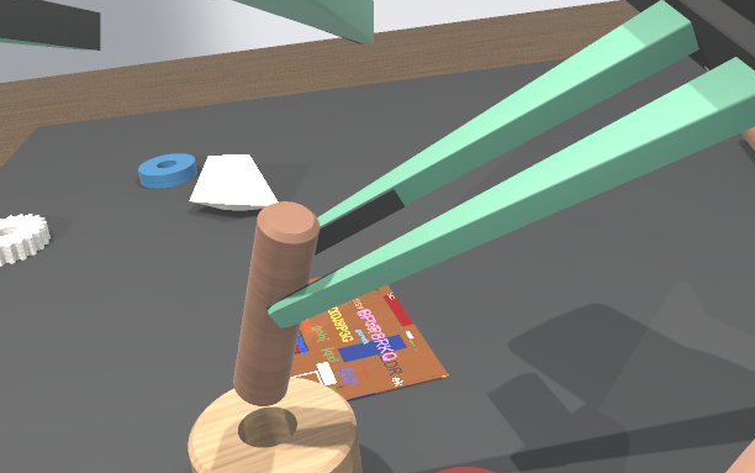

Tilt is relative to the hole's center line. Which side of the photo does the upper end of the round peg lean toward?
The right.
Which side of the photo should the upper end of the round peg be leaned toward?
The left.
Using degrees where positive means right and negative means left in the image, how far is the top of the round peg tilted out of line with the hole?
13°
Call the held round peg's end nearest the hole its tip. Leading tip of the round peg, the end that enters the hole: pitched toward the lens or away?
Away
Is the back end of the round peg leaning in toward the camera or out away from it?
toward
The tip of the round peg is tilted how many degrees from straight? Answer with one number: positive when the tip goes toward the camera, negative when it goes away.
-17°
